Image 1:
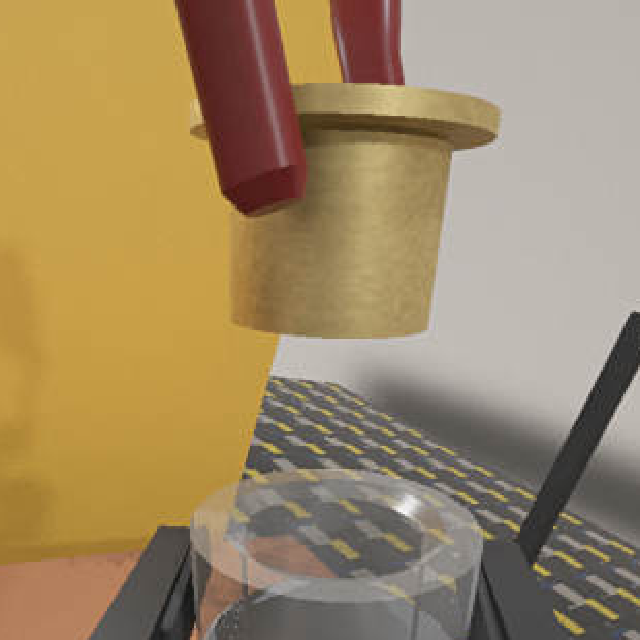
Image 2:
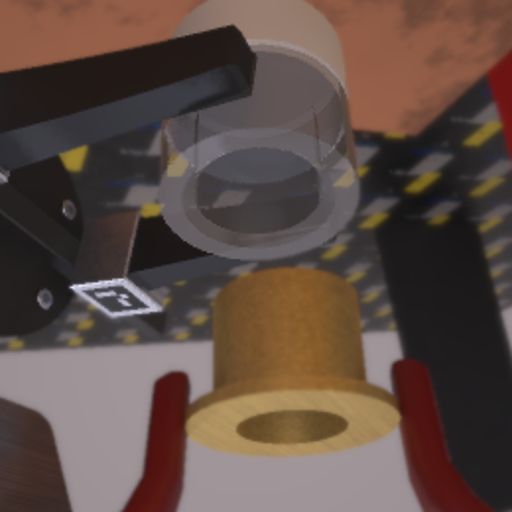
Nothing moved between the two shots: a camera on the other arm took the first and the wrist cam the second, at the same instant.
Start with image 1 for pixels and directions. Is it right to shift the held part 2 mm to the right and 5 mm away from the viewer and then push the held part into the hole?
No. That move goes the wrong way. Tilt the held part's rear end 2 degrees to the left, pivoting on its leading end. Shift the held part 2 mm to the right and 5 mm toward the viewer. Then slide it straight in.
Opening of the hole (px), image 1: (333, 520)
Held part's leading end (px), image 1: (327, 321)
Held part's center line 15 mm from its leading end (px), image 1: (337, 175)
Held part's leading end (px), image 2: (285, 305)
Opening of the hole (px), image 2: (258, 203)
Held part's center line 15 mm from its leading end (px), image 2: (290, 394)
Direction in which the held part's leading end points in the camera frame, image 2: [-0.03, -0.91, 0.42]
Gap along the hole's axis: 24 mm
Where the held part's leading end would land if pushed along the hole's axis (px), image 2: (278, 189)
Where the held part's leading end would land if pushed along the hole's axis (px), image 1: (321, 504)
